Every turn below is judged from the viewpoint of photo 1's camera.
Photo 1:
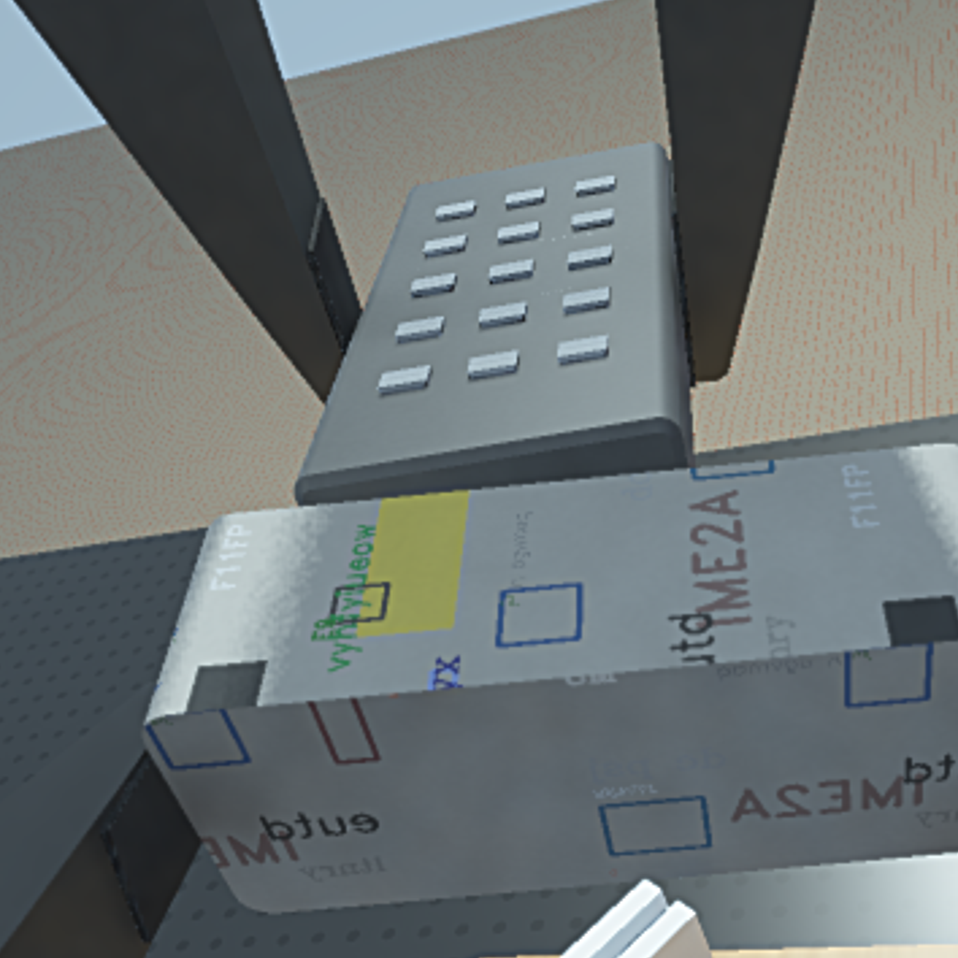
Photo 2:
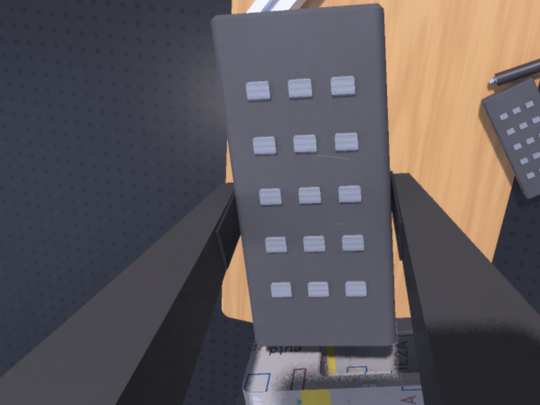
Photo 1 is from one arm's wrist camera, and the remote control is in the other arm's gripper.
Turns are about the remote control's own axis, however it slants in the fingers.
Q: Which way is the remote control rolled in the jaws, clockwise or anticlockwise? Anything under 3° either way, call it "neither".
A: anticlockwise

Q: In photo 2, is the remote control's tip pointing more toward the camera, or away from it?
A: away

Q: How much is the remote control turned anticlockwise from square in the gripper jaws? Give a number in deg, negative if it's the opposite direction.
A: 4
